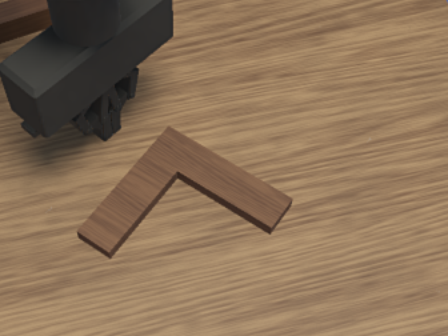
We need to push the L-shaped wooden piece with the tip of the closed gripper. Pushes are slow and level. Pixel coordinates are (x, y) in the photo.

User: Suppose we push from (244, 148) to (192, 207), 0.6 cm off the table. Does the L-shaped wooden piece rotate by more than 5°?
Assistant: Yes.
